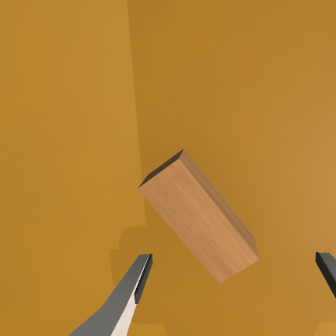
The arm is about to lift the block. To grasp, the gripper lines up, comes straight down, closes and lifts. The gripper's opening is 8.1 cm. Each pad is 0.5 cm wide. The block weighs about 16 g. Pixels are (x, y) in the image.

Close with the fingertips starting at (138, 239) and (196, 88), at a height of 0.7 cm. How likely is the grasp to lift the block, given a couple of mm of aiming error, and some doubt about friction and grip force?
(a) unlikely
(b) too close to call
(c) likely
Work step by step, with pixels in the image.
Way in: clear.
The fingers overlap it by 1.1 cm from their tips.
They meet a corner or a slope.
That's too steep for friction to hold.
Answer: a
